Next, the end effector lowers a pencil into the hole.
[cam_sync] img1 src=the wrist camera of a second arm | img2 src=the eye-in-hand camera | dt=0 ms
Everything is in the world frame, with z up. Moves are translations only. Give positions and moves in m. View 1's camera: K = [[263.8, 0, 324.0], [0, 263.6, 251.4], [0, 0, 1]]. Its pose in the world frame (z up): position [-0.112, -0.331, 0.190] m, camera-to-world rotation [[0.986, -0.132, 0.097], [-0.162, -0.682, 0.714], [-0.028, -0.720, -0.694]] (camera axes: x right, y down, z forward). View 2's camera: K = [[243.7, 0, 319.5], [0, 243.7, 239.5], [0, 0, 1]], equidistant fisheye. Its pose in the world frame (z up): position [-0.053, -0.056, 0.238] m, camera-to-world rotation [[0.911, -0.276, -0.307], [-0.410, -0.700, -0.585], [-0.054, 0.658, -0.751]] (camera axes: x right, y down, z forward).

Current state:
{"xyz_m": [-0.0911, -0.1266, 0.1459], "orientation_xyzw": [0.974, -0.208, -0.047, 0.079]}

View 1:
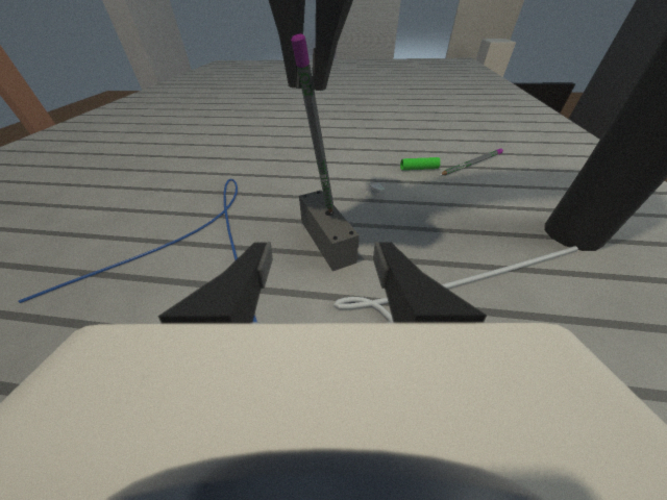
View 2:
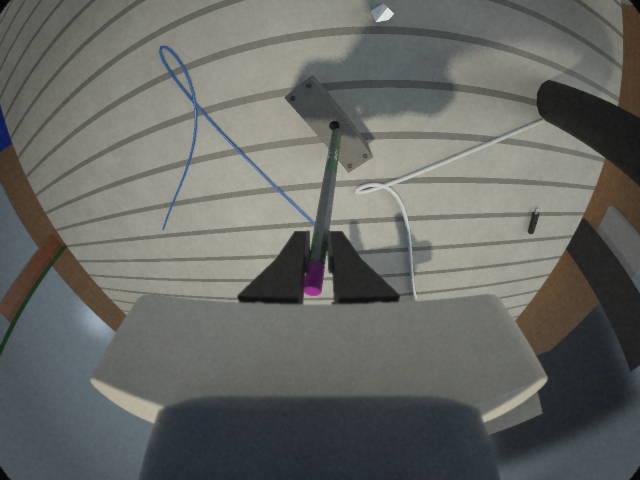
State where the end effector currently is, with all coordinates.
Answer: [-0.0911, -0.1266, 0.1459]
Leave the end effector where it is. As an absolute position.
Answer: [-0.0911, -0.1266, 0.1459]
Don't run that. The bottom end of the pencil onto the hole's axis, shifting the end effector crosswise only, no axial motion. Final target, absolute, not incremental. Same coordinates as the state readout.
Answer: [-0.0925, -0.1239, 0.1459]
